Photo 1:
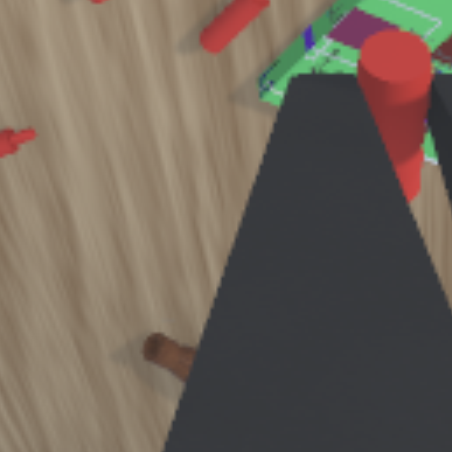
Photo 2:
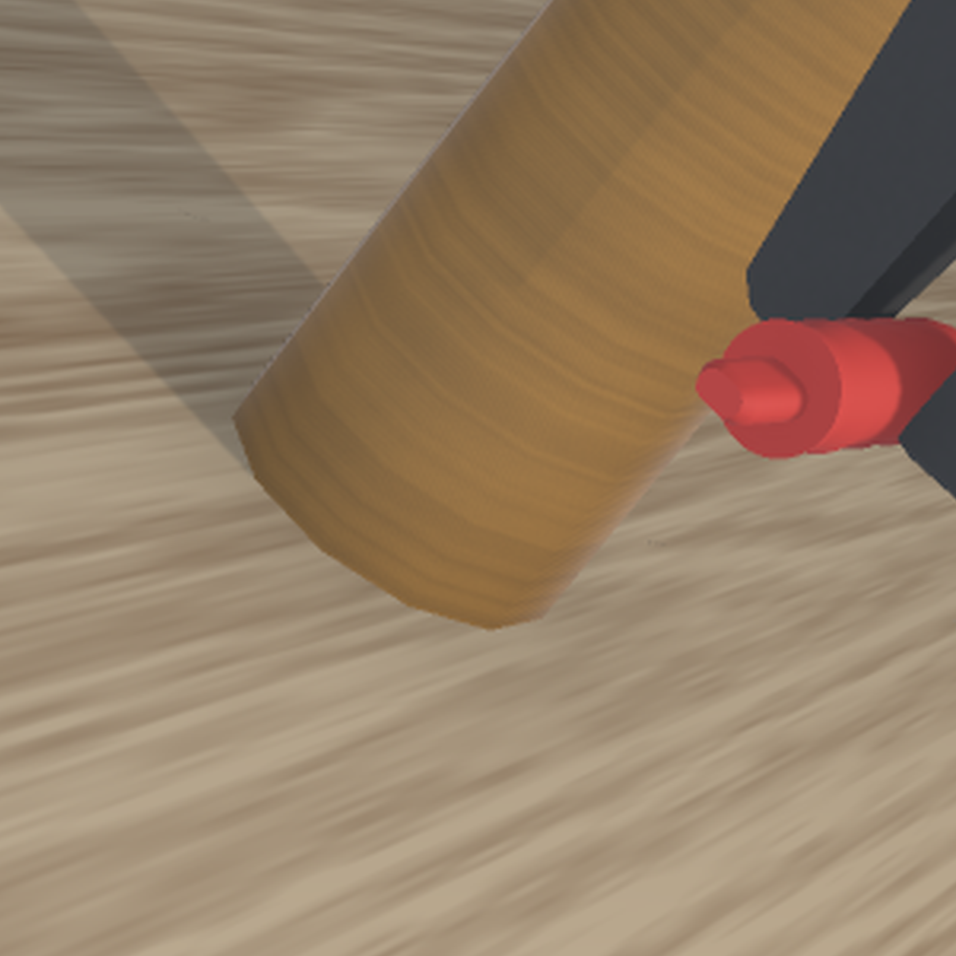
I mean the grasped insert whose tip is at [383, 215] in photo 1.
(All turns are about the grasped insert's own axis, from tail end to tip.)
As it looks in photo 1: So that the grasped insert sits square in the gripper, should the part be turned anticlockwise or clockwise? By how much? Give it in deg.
Clockwise, 4°
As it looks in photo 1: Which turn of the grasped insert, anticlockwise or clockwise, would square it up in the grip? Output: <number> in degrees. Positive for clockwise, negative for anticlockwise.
4
